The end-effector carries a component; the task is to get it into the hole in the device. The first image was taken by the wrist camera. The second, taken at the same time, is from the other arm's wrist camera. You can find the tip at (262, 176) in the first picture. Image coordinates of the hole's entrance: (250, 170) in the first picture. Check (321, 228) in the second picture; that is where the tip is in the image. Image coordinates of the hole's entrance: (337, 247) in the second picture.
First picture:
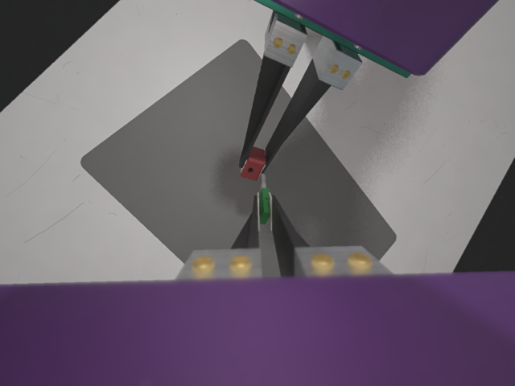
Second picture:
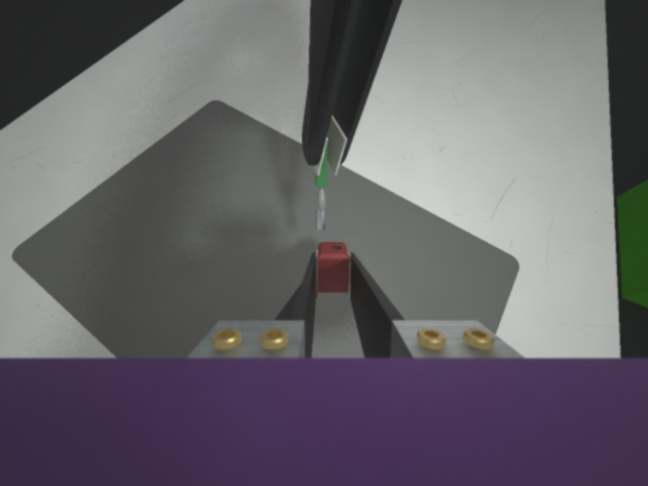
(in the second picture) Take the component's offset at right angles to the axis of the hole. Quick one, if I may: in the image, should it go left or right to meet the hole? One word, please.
right
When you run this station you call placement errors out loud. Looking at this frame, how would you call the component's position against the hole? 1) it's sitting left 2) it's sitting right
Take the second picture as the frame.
1
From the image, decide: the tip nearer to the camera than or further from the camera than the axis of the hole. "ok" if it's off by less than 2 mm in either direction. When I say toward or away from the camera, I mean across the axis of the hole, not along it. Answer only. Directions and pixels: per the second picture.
nearer
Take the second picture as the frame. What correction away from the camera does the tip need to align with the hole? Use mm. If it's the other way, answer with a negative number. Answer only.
7.3
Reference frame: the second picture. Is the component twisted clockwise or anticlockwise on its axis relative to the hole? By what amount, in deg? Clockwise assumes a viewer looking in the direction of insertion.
Unclear from this view: somewhere between 32° clockwise and 10° anticlockwise. A closer look or another angle would help.
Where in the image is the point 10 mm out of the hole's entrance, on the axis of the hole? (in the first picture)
(250, 177)
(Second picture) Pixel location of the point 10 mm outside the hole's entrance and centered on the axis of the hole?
(337, 230)
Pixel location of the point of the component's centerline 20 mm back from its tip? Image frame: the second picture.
(321, 189)
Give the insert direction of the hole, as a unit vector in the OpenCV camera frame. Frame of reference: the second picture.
[0.00, 0.95, 0.31]
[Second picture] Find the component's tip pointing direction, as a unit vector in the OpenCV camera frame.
[0.00, 0.95, 0.31]
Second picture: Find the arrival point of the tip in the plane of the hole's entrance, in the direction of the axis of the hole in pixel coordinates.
(321, 252)
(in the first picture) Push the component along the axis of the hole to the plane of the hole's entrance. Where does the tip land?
(261, 166)
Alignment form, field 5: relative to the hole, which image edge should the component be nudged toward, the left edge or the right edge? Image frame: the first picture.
Left edge
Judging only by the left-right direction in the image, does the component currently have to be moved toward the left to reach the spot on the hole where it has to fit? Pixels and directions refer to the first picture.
Yes
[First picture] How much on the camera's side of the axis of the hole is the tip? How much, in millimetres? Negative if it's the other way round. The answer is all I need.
3.4
